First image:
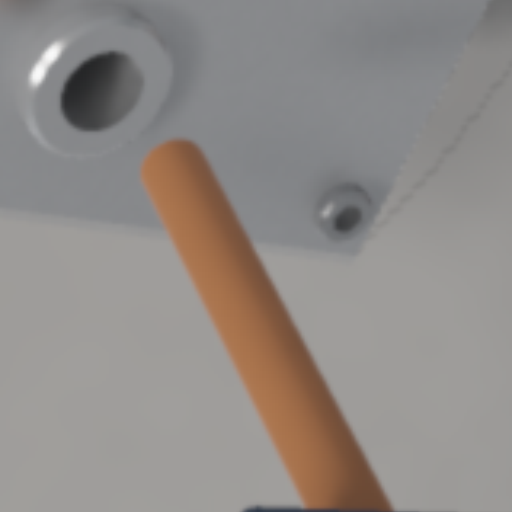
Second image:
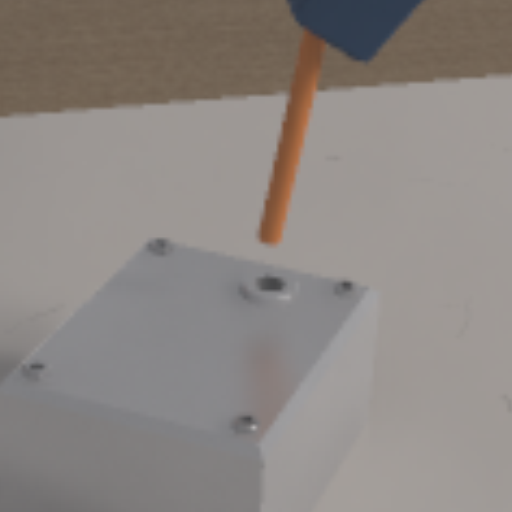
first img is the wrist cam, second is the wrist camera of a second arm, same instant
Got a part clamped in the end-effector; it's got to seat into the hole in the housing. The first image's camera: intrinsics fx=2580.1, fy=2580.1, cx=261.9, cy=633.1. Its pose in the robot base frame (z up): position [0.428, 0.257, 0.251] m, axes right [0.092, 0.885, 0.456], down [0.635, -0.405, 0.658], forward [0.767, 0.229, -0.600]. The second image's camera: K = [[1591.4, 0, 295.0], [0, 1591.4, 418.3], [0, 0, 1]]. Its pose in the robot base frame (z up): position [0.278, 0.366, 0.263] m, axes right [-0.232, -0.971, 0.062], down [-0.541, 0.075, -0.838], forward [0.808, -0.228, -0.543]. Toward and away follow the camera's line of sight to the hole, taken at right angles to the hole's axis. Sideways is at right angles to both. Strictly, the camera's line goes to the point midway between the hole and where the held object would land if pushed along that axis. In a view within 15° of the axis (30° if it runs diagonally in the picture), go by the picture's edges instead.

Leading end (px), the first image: (171, 165)
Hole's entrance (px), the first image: (102, 92)
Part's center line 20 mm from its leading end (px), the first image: (272, 360)
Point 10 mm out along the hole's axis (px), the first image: (168, 175)
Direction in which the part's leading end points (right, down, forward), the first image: [-0.32, -0.69, 0.65]
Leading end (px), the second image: (268, 240)
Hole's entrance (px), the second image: (269, 283)
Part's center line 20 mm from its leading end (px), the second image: (291, 140)
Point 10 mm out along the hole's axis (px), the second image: (272, 236)
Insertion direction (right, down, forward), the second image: [-0.06, 0.84, 0.54]
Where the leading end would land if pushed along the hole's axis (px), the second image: (266, 284)
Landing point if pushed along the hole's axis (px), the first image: (111, 89)
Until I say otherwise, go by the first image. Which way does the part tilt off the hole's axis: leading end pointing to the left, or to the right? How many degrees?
Right, 7 deg
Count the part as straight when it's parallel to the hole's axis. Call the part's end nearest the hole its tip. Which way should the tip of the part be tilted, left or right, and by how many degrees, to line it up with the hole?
Left, 7 degrees
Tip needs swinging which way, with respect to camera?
Toward the camera.
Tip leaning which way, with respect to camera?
Away from the camera.
